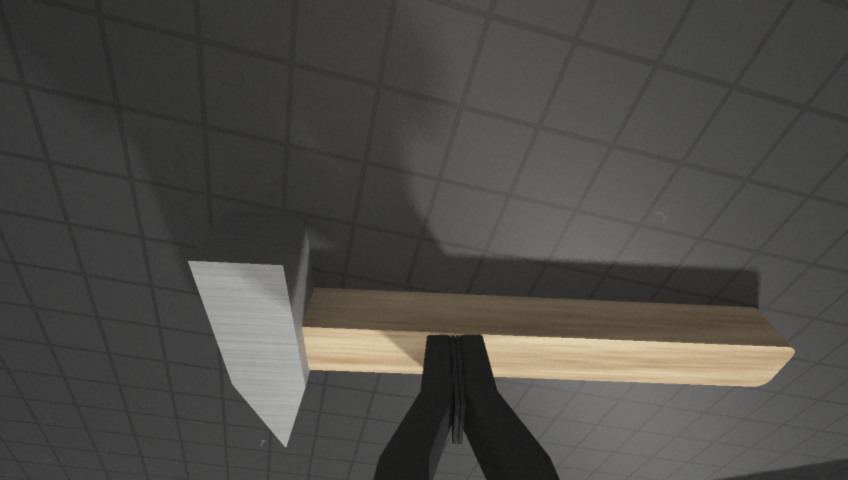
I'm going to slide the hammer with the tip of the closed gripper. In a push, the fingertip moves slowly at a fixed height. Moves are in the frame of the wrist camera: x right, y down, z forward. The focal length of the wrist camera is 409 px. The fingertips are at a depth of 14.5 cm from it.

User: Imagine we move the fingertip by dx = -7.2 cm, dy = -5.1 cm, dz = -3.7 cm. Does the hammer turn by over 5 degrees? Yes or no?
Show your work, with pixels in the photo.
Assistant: The push goes from (453, 355) to (191, 201).
In the photo, it goes mostly left.
The center of mass is at (301, 328). Projected to the push's height, it's at (296, 344).
The push's line passes above the center of mass.
Pushing left, above the center of mass, turns it counterclockwise.
Answer: Yes
